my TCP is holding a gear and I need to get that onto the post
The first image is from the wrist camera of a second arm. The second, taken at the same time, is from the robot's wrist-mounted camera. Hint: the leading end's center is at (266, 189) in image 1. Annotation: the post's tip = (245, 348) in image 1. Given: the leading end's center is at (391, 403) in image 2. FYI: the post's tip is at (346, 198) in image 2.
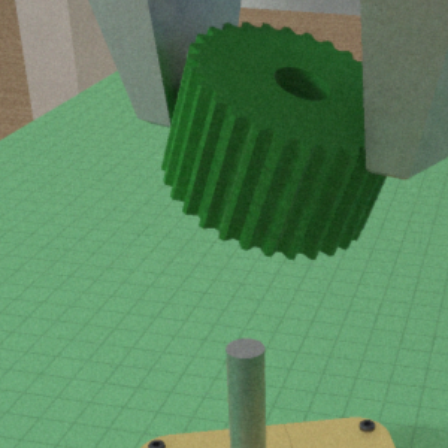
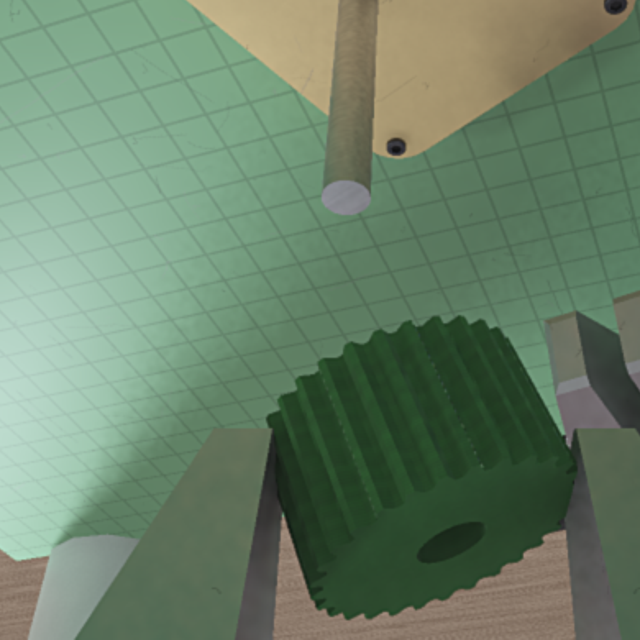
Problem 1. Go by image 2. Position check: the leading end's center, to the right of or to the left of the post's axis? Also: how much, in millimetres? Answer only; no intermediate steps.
right, 8 mm

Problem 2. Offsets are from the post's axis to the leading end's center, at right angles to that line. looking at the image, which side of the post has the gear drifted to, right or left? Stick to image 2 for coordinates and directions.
right

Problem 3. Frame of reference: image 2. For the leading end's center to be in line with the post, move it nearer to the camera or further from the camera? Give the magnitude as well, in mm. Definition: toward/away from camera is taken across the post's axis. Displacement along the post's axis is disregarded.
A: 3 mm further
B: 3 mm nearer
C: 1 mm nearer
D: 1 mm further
B

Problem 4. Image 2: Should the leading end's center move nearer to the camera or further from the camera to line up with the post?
nearer

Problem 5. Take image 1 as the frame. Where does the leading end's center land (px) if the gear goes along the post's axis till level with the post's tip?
(269, 366)

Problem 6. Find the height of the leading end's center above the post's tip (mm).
35 mm

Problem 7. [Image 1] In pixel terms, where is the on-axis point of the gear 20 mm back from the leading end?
(301, 85)

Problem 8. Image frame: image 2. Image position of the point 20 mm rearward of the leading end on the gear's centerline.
(450, 539)

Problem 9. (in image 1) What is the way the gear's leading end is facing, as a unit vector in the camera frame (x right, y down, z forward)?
[-0.32, 0.67, 0.66]

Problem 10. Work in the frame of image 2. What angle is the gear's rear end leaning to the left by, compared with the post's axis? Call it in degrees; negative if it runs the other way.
-22

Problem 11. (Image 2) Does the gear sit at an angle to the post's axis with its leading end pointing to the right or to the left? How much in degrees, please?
left, 22°

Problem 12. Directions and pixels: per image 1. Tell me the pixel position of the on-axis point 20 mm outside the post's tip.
(242, 255)

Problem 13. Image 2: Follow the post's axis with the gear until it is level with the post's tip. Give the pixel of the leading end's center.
(394, 211)

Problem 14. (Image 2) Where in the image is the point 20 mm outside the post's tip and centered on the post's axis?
(339, 298)

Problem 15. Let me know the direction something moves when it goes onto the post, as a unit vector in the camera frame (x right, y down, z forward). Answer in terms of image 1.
[-0.03, 0.85, 0.52]
